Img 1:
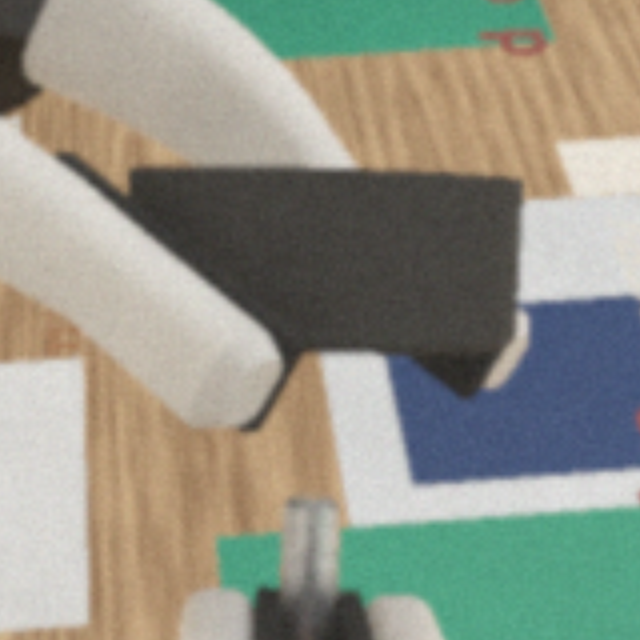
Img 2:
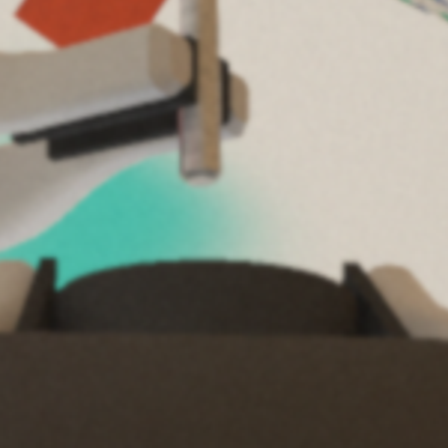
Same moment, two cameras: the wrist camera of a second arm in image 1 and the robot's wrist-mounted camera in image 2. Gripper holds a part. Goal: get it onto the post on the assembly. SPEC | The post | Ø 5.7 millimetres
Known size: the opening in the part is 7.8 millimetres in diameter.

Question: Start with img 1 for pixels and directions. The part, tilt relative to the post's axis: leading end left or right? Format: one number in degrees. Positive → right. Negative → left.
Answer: 0
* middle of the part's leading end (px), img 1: (318, 338)
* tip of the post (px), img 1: (312, 496)
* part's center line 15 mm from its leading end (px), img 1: (323, 185)
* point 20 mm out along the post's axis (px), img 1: (319, 294)
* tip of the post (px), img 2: (200, 181)
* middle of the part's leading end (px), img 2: (202, 298)
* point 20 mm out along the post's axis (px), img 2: (202, 332)
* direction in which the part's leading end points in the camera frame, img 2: [0.02, -0.90, 0.44]
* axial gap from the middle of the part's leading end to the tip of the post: 15.7 mm
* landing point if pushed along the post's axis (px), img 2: (200, 181)
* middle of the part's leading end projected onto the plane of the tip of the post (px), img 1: (312, 496)
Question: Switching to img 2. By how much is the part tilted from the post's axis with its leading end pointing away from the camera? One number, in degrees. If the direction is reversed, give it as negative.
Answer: 0
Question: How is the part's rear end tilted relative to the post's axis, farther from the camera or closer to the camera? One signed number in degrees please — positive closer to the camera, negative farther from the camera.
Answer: 0
